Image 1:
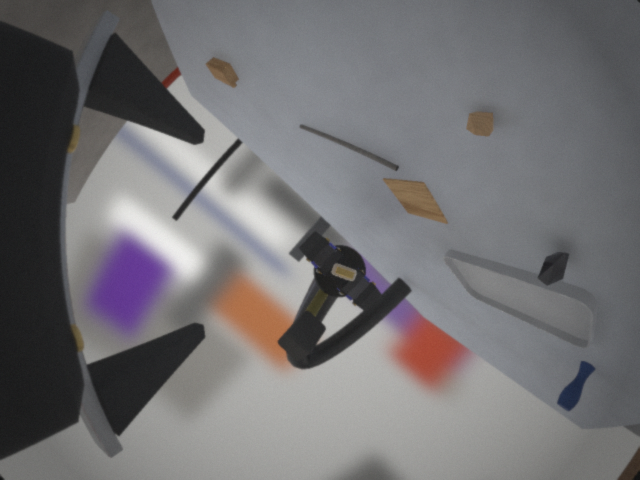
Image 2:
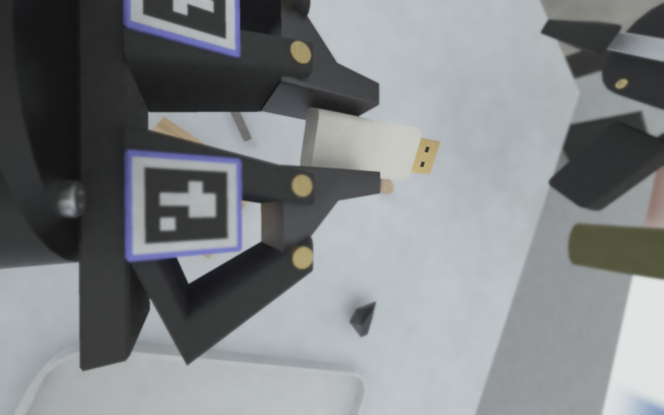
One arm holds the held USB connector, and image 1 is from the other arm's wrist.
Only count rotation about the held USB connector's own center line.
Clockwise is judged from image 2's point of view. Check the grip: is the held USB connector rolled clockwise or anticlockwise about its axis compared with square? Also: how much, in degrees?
clockwise, 23°

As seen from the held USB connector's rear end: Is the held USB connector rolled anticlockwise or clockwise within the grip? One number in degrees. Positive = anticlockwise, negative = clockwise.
-23

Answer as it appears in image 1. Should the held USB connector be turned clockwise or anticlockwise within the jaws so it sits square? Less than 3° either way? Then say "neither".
clockwise
